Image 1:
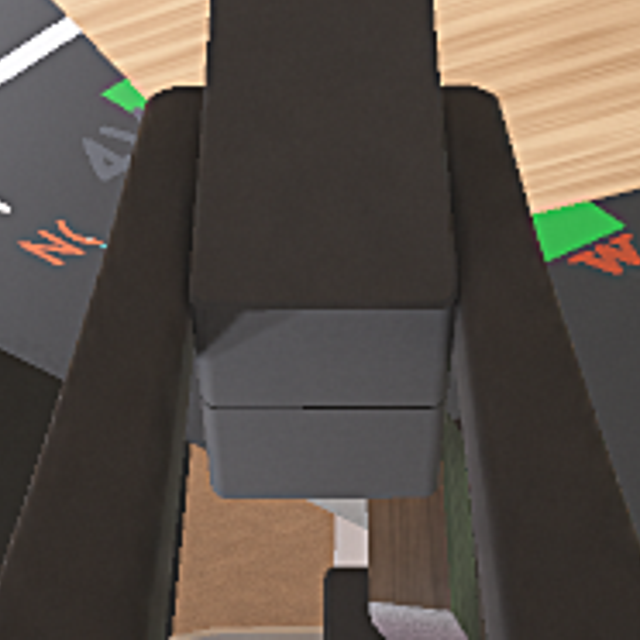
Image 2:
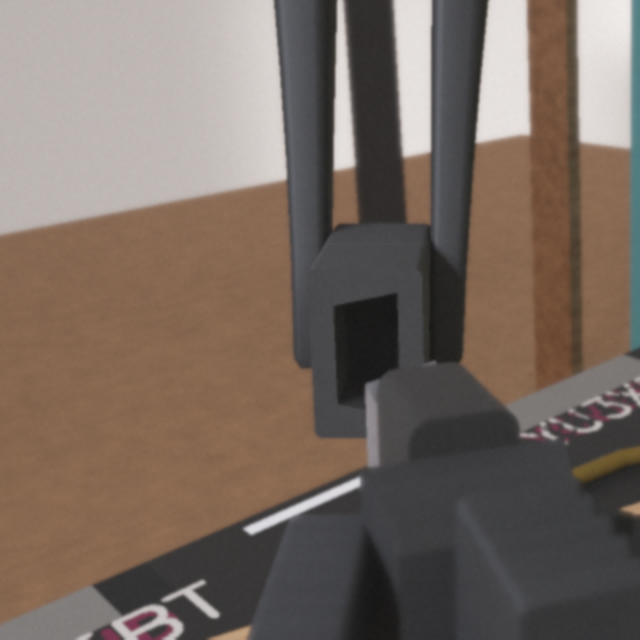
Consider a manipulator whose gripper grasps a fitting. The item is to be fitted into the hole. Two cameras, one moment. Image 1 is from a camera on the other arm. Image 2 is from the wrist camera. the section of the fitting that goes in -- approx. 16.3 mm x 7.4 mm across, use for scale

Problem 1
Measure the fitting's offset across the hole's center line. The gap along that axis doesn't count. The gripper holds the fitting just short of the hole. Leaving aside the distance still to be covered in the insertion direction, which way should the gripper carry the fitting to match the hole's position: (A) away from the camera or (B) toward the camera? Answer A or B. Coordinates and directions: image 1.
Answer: A

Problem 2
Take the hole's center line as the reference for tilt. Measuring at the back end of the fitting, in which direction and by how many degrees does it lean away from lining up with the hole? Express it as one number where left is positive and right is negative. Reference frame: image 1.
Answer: -19°

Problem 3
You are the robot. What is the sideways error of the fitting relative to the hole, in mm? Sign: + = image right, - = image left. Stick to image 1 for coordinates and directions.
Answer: +7 mm

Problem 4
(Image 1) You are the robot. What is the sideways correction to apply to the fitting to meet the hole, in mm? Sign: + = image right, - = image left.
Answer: -7 mm
